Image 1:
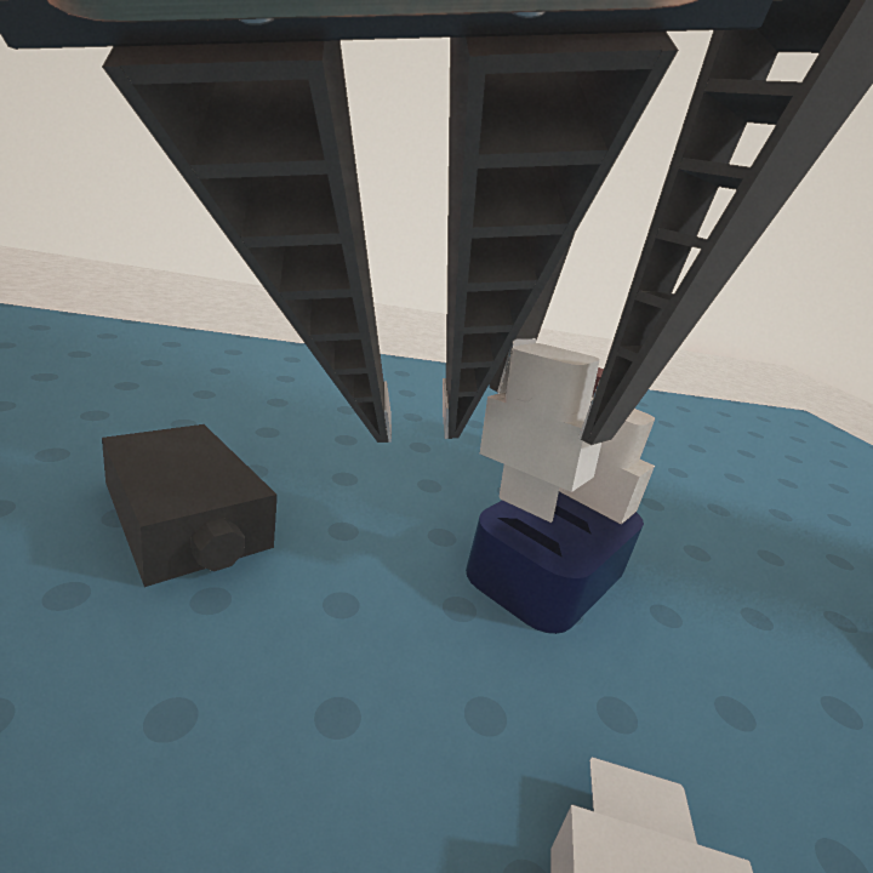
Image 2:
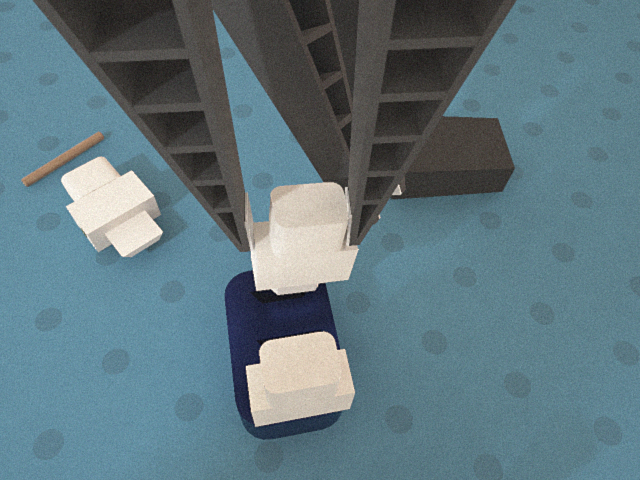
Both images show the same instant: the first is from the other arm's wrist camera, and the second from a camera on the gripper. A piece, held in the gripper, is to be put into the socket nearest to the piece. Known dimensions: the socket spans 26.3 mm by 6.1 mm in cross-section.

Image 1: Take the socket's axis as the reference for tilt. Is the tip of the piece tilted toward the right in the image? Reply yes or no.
yes

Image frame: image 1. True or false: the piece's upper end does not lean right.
true

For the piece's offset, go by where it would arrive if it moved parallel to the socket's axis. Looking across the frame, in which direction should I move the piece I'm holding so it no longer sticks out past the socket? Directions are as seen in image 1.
To the right.

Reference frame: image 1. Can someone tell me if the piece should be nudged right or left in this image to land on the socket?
It should be nudged right.

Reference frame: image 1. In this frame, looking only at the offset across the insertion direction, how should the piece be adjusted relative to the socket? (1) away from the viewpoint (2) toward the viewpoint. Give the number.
2

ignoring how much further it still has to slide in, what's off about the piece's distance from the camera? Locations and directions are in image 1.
it's too far
